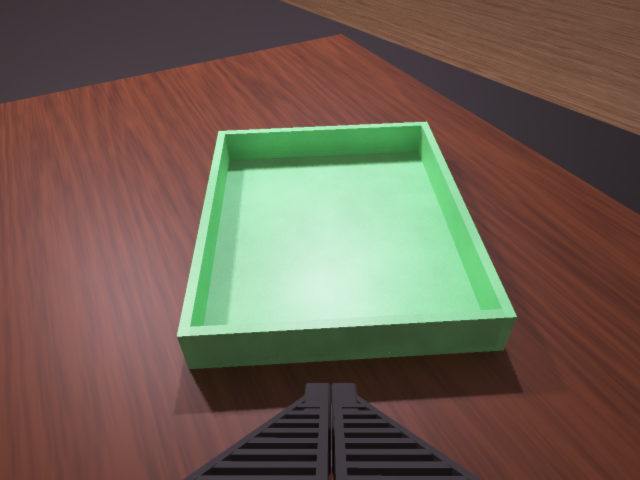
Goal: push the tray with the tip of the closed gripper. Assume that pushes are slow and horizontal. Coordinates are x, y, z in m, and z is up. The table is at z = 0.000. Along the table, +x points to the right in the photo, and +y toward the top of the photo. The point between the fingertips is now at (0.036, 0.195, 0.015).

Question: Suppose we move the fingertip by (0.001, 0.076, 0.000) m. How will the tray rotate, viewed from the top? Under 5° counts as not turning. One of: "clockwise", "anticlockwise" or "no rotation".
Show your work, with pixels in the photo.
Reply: The push goes from (331, 402) to (330, 244).
In the photo, it goes mostly up.
The center of mass is at (333, 226). Projected to the push's height, it's at (333, 210).
The push's line passes through the center of mass.
Pushing up, through the center of mass, slides it with almost no turn.
Answer: no rotation
